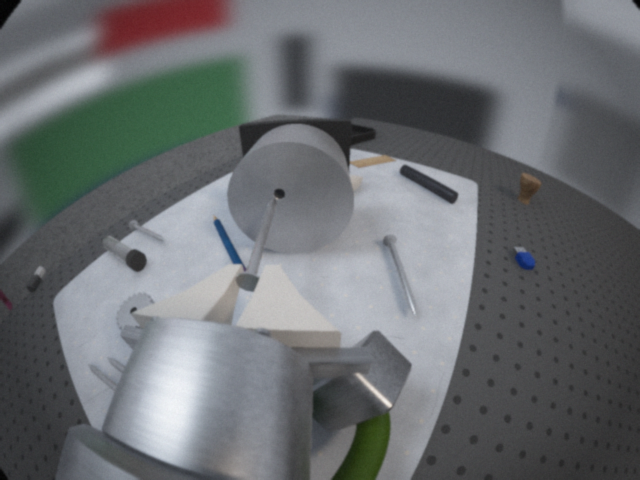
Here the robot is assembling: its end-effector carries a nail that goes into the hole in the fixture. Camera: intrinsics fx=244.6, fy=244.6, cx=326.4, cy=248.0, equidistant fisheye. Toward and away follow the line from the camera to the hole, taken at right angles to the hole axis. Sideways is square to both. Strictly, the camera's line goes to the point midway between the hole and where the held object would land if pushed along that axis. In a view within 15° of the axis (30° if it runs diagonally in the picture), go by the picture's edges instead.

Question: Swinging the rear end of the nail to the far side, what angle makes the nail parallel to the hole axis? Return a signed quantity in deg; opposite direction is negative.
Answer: 0.0

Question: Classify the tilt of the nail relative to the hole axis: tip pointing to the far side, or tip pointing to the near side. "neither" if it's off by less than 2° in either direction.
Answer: neither

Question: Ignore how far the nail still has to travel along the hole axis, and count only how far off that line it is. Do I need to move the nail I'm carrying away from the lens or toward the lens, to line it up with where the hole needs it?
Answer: I need to move it toward the lens.

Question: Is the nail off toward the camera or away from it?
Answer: away

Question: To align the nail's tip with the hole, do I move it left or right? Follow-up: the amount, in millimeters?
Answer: Right, 2.2 mm

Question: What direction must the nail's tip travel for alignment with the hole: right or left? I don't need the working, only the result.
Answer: Right
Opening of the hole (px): (279, 194)
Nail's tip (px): (274, 197)
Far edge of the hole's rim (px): (277, 199)
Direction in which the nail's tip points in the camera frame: [-0.01, -0.65, 0.76]
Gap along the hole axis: 0.1 mm
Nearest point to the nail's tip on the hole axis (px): (279, 194)
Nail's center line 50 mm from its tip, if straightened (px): (259, 246)
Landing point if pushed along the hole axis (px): (274, 197)
